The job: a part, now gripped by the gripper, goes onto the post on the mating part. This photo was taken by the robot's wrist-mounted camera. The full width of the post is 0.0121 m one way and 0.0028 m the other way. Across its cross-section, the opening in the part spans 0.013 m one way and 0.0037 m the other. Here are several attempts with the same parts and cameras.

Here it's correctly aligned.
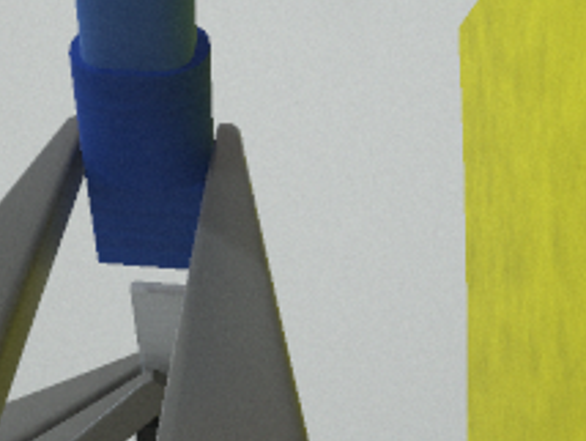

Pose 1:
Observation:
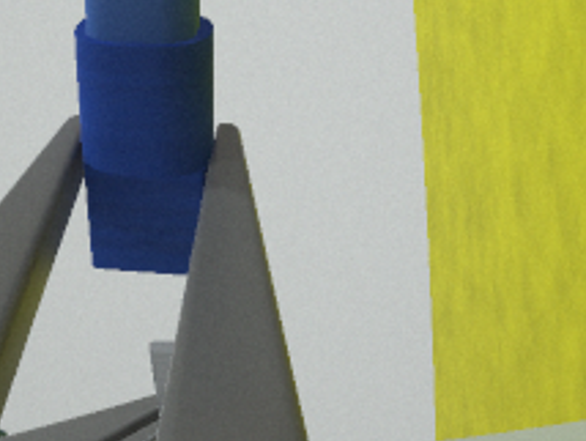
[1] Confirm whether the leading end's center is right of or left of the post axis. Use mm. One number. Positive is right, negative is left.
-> -3
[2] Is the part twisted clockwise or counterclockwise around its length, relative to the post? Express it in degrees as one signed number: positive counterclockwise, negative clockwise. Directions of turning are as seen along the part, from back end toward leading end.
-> -3.7
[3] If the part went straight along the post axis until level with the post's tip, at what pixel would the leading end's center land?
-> (165, 347)

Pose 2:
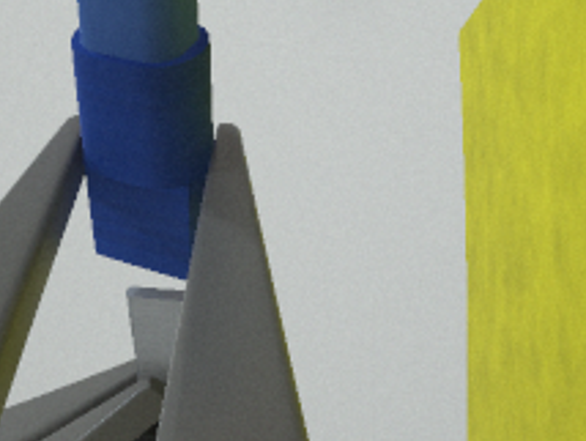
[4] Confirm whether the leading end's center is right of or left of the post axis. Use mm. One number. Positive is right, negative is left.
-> 1
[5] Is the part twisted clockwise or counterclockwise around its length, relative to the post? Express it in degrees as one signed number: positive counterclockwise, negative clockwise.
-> -17.9
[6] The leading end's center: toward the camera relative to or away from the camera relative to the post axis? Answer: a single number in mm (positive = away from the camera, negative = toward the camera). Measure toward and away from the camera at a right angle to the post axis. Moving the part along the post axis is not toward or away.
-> 2
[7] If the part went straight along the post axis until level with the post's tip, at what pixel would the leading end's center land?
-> (160, 285)

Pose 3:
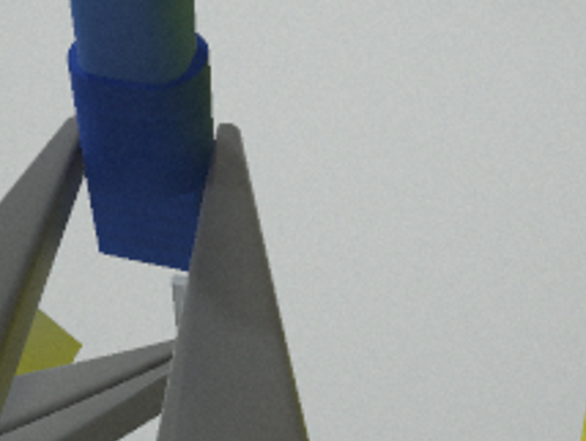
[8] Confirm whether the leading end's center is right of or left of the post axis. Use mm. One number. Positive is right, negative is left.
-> -7
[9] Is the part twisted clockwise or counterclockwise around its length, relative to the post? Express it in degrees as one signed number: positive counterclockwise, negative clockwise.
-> 3.5
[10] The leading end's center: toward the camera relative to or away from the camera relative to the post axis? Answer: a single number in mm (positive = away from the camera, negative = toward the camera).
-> -10
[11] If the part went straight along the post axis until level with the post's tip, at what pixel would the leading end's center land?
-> (168, 324)

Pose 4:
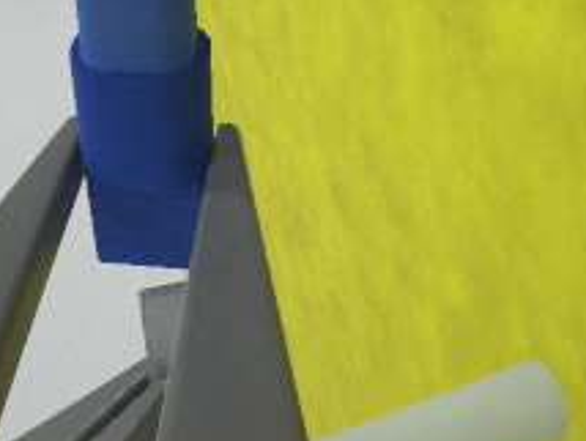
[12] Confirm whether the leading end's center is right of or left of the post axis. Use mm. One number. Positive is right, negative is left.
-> -2
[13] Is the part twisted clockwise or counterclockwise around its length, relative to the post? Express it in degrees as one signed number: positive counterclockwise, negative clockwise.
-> -21.6
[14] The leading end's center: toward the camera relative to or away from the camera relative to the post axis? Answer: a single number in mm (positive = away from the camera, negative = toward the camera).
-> 1
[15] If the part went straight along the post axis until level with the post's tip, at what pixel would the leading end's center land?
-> (160, 286)

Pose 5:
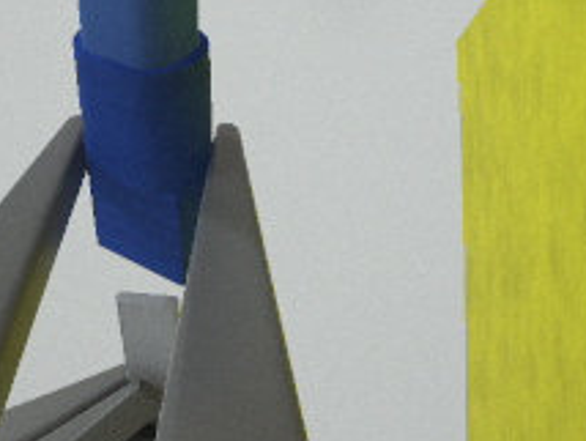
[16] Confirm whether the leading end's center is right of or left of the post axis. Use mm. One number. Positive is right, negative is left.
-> 3
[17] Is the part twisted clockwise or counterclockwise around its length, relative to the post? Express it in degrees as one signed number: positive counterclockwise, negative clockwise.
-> -28.8
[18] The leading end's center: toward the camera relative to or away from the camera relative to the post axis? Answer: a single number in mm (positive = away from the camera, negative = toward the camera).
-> -1
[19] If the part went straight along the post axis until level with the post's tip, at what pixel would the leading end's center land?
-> (161, 299)

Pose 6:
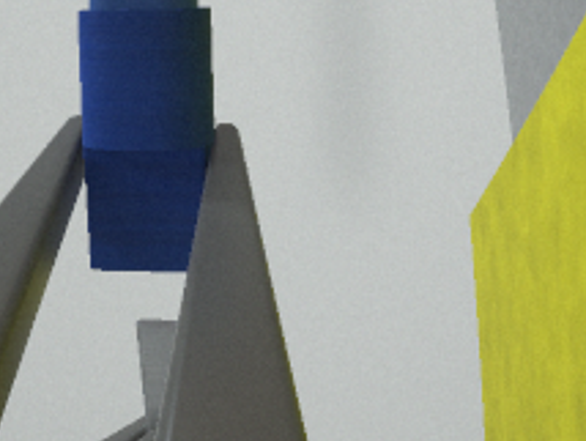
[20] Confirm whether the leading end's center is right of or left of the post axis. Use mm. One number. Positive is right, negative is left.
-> -2
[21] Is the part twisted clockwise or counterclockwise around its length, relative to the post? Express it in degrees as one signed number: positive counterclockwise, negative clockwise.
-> 0.0
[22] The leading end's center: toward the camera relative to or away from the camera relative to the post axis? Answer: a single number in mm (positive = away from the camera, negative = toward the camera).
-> 2
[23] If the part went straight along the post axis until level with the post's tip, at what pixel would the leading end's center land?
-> (159, 319)

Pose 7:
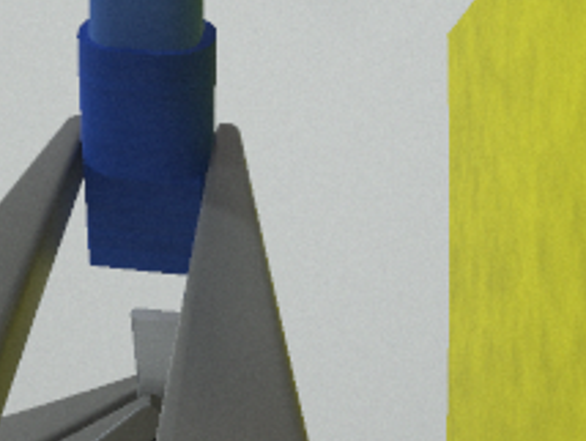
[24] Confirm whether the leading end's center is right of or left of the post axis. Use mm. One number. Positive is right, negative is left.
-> -1
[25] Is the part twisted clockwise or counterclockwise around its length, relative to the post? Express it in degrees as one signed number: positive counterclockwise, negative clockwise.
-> 0.0
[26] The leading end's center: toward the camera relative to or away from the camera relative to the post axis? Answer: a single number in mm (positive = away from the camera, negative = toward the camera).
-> 1
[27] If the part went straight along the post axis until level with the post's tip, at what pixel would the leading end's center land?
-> (154, 311)
